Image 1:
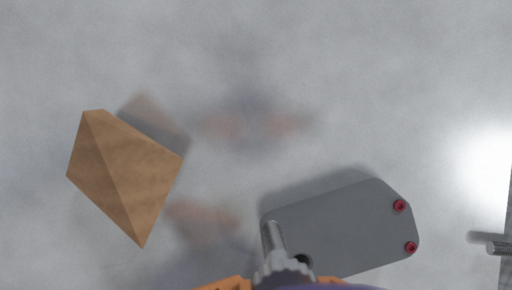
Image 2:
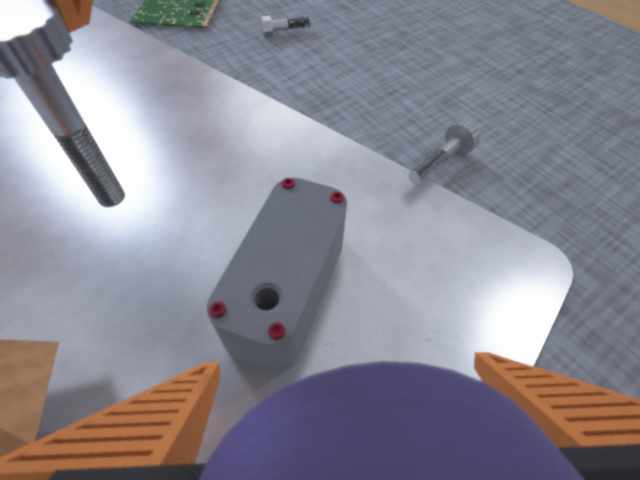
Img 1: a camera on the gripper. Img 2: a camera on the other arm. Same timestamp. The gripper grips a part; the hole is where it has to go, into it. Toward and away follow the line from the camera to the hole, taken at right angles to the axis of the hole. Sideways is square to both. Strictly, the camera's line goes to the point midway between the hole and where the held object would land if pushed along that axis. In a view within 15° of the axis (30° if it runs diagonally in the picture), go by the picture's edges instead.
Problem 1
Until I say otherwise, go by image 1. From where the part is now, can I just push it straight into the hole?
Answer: No. Shift the part 8.5 mm right and 40.1 mm away from the camera. Then push it straight in.

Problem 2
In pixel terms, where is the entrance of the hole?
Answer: [300, 264]

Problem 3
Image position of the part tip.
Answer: [271, 229]

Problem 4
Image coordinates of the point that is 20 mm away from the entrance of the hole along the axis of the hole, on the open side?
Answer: [307, 284]

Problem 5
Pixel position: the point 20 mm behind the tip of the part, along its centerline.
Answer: [276, 252]

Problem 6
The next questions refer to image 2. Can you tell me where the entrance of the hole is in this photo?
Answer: [266, 297]

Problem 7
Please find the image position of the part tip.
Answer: [112, 198]

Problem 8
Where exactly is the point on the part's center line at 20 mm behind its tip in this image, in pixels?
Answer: [78, 143]

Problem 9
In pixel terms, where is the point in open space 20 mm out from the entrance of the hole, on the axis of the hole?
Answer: [260, 269]

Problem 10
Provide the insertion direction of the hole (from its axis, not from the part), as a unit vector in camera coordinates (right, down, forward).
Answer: [-0.01, 0.57, 0.82]

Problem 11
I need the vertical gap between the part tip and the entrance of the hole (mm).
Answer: 44.8

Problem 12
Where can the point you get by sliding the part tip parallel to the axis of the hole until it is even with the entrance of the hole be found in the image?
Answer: [161, 276]

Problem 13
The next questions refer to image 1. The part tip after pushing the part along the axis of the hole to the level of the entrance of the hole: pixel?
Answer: [264, 193]
